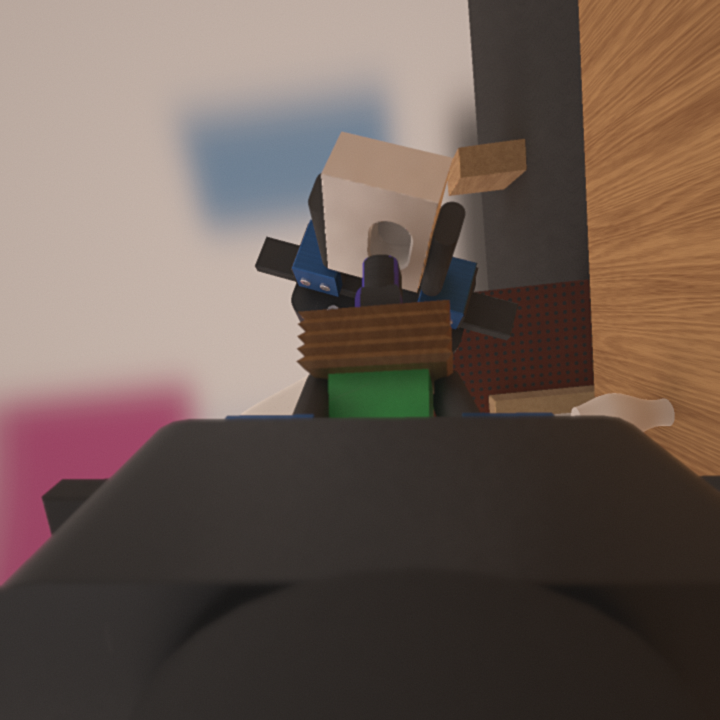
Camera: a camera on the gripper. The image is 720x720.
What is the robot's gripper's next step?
Tilt the grasped object's back end 19 deg left and 7 deg closer to the camera, pivoting on its tip. Twist it 11 deg clockwise, as seen from its back end. Shift the grasped object 4.9 mm closer to the camera. Then slide it straight in.
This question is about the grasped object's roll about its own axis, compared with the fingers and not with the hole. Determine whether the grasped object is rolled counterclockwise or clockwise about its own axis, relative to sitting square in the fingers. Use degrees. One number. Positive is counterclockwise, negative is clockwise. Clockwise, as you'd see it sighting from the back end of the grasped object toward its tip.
9
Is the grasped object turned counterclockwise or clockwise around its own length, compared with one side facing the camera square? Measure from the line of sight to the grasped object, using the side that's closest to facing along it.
Counterclockwise
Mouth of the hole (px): (389, 247)
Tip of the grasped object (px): (382, 268)
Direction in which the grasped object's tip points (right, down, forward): [0.00, -0.96, 0.27]
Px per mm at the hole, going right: 3.5
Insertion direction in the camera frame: [0.30, -0.86, 0.41]
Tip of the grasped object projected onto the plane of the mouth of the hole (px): (386, 257)
